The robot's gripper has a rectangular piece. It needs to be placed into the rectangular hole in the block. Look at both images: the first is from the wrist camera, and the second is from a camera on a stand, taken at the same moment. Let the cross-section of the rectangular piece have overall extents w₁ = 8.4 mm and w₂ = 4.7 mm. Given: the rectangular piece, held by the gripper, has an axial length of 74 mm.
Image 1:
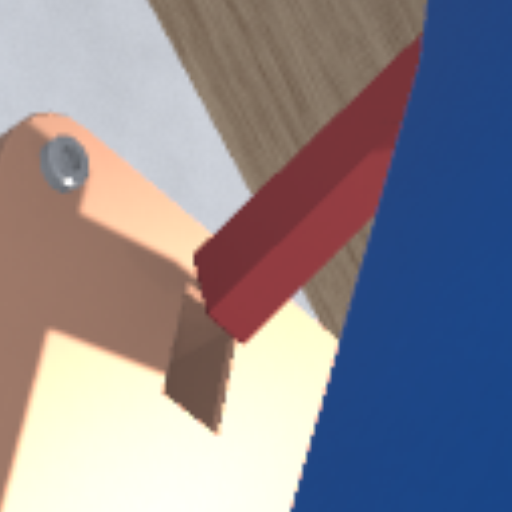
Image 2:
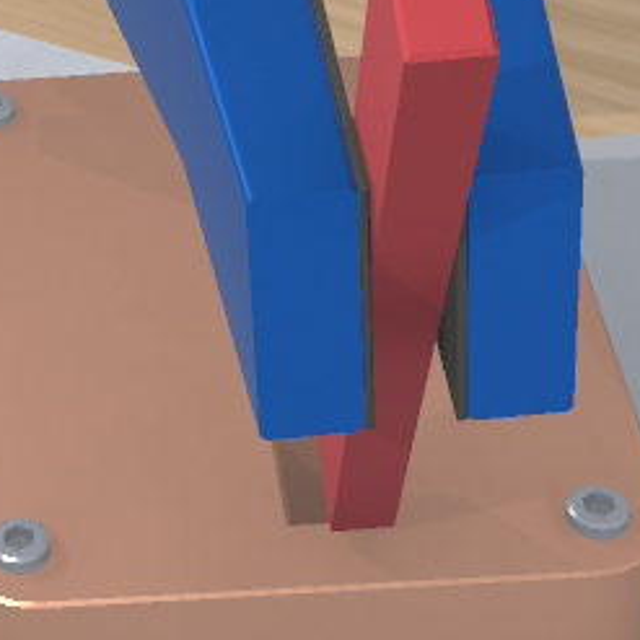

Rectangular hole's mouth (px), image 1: (202, 356)
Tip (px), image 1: (215, 300)
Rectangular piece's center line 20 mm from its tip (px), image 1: (386, 132)
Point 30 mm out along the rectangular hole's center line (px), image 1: (475, 197)
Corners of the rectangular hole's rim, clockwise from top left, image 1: (190, 289), (235, 325), (215, 428), (166, 390)
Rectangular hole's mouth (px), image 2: (321, 472)
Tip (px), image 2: (353, 476)
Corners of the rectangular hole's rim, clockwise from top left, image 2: (274, 430), (350, 426), (370, 516), (291, 521)
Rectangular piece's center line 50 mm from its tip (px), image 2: (402, 191)
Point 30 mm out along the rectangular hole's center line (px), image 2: (330, 166)
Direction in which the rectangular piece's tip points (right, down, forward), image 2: [0.11, 0.47, 0.88]
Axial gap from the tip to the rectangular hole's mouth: 2.5 mm
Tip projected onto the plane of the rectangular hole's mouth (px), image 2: (352, 500)
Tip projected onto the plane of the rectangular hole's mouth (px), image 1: (193, 313)
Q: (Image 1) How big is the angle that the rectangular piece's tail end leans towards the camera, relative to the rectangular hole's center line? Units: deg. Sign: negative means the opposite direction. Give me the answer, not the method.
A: -22
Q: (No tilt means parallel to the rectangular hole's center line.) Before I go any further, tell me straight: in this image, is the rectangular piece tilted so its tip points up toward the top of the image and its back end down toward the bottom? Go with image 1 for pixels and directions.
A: No
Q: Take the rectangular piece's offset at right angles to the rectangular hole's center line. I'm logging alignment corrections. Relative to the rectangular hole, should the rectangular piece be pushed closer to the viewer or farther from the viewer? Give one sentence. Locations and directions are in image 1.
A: It should be pushed closer to the viewer.
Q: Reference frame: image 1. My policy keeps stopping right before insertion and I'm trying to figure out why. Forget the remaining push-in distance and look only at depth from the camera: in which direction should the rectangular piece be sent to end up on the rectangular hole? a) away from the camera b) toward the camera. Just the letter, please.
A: b
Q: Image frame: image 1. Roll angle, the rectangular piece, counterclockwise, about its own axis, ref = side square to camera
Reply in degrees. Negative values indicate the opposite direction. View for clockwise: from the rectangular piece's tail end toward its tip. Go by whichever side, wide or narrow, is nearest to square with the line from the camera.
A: 32
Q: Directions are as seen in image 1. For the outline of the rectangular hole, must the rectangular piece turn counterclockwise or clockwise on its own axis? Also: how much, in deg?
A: Clockwise, 1°
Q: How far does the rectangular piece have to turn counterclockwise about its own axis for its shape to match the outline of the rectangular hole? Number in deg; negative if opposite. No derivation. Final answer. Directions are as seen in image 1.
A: -1
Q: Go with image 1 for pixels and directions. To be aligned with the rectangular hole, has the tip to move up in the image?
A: No
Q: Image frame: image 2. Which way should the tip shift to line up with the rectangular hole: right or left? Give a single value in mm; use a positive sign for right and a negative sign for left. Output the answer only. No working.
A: -2.4
